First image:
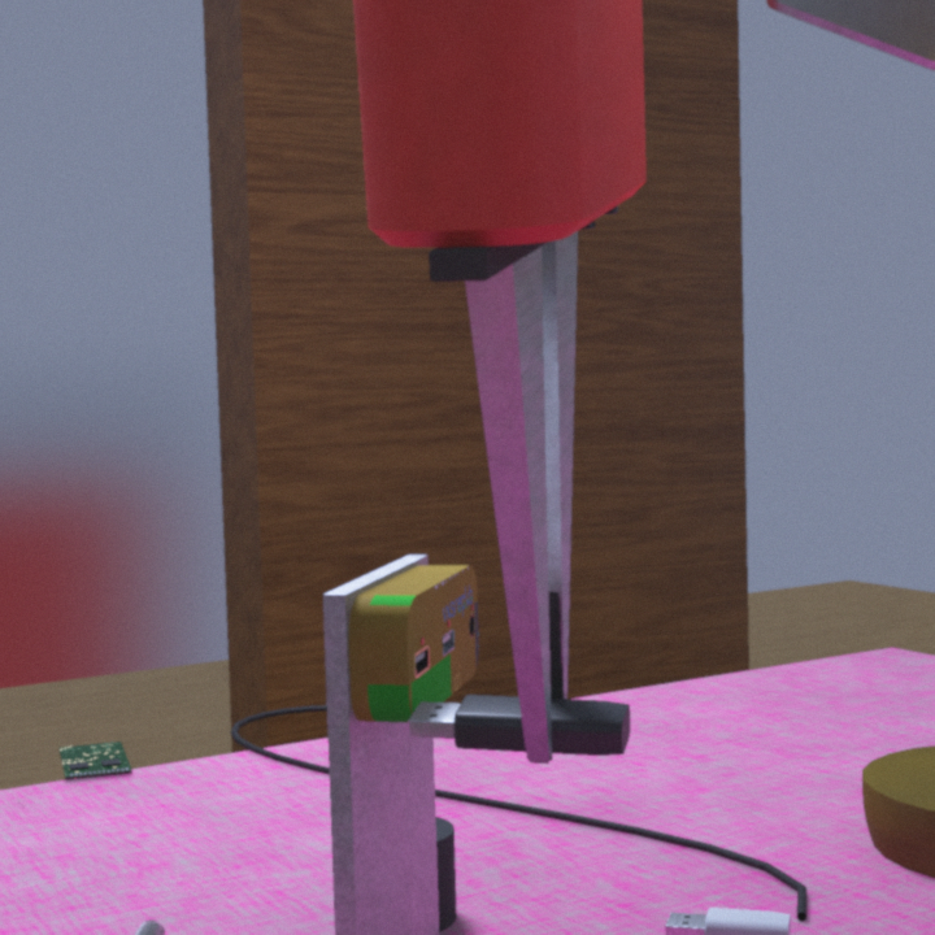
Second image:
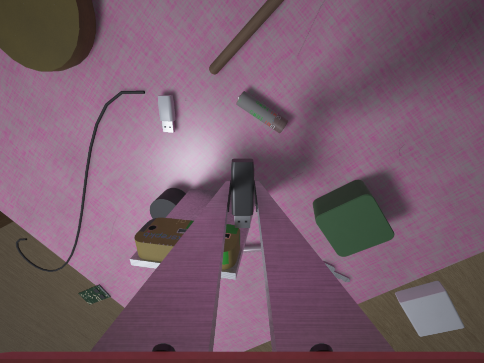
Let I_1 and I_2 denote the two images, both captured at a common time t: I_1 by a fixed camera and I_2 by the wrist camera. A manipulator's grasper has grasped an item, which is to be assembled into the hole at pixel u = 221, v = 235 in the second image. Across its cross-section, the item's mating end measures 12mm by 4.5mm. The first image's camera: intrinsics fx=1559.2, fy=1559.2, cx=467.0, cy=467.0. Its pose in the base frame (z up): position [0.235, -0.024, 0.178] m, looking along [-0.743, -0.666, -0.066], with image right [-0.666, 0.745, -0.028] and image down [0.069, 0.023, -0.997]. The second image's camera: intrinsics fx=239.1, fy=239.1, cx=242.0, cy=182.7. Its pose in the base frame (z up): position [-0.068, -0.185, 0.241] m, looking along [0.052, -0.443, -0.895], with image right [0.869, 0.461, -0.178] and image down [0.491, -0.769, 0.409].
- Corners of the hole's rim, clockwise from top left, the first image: x=415, y=656, x=428, y=647, x=428, y=666, x=415, y=676
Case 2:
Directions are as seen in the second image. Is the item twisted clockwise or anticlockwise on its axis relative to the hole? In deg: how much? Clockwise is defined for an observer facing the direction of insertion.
10° anticlockwise
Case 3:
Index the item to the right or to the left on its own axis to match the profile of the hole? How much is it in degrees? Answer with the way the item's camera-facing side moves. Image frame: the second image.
10° left
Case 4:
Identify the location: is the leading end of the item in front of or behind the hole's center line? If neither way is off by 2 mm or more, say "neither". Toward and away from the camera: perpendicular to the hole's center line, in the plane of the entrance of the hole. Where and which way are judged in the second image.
Behind
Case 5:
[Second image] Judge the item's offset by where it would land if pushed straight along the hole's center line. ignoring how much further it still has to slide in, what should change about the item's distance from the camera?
make it closer
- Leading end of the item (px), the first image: x=414, y=719
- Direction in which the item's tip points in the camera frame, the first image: [-0.97, -0.01, 0.24]
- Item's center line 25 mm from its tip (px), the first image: x=512, y=723
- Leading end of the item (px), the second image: x=242, y=226
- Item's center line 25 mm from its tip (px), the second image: x=242, y=197
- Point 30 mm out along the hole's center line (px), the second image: x=219, y=199
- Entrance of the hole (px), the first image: x=422, y=661
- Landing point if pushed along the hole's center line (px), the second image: x=242, y=228
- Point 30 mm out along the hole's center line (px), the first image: x=535, y=663
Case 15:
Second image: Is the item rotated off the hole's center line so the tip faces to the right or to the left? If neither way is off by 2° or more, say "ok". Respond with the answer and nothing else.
ok
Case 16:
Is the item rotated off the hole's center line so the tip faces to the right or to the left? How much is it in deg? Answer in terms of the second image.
0°
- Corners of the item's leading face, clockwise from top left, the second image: x=234, y=224, x=250, y=224, x=250, y=228, x=234, y=228
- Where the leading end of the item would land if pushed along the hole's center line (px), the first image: x=408, y=718
